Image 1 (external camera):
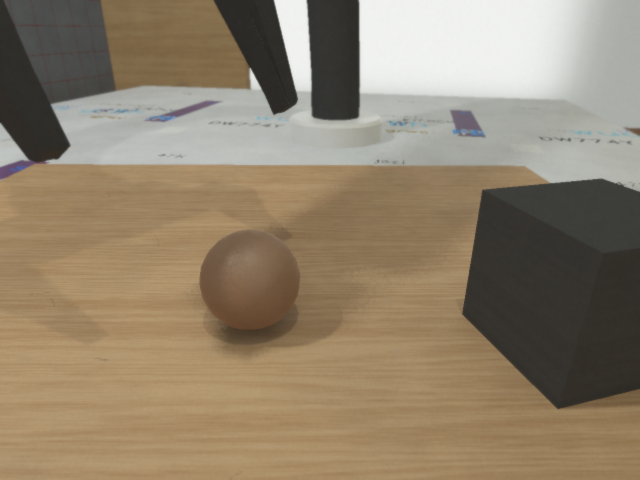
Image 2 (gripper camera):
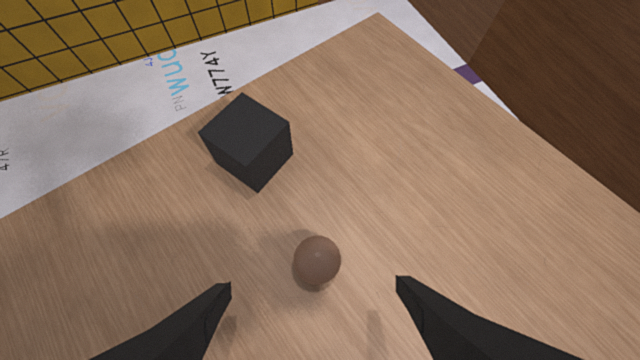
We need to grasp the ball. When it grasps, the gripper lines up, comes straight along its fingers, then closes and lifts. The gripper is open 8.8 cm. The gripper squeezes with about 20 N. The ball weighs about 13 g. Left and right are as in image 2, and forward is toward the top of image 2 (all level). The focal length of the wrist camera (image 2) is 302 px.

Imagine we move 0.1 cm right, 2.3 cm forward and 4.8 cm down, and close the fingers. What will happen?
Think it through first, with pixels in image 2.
Open fingertips: (254, 262) and (377, 258)
Their height above the table: 1.8 cm
Way in: clear.
The fingers overlap it by 1.6 cm from their tips.
Width at the pads: 3.3 cm
Once gripped, the pads press on it head-on.
Weight: about 13 g
Center of mass: (317, 259)
The pads can hold that.
Answer: It's held firmly, and lifts cleanly.

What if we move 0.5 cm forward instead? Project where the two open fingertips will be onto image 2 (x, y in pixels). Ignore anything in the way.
(232, 281) and (394, 274)

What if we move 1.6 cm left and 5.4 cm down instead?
(228, 298) and (354, 293)

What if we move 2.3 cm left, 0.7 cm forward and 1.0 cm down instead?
(197, 278) and (350, 272)

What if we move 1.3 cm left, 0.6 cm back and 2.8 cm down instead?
(220, 305) and (364, 299)
